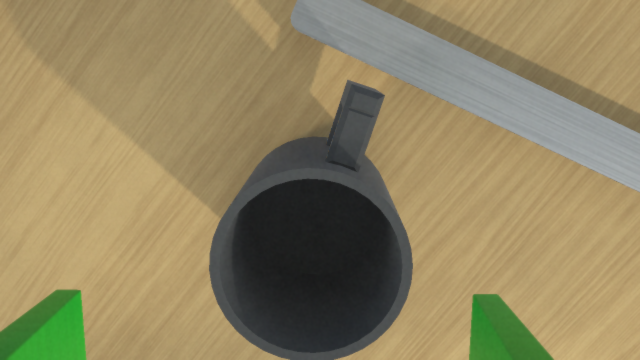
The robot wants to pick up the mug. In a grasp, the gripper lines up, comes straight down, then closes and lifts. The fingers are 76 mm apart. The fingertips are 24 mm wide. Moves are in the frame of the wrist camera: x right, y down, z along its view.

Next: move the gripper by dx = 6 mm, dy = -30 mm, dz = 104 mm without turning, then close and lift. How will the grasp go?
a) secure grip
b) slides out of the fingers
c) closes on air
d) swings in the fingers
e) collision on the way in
a

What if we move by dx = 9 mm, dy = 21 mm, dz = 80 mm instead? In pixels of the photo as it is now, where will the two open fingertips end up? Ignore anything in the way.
(208, 341) and (437, 343)

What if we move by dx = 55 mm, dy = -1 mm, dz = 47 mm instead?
(348, 295) and (625, 298)

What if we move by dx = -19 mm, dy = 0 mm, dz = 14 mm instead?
(26, 328) and (368, 332)
